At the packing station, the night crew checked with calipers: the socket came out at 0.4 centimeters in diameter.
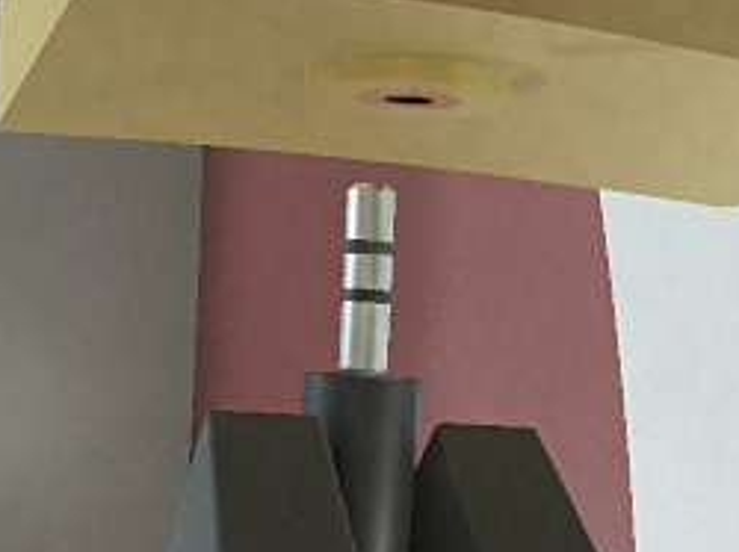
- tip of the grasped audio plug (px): [371, 184]
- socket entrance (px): [408, 99]
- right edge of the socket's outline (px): [434, 101]
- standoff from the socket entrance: 6.9 mm
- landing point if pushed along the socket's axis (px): [373, 92]
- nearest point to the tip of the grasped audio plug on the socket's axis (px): [406, 190]
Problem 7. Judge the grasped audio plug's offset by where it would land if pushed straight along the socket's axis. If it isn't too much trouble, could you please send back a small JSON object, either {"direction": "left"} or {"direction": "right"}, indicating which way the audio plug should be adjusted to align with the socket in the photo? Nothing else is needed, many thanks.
{"direction": "right"}
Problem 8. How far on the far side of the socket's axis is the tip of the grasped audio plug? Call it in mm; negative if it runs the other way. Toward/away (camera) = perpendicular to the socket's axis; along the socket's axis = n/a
-2.3
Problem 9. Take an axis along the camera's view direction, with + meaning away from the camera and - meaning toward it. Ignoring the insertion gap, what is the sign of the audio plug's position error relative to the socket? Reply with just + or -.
-
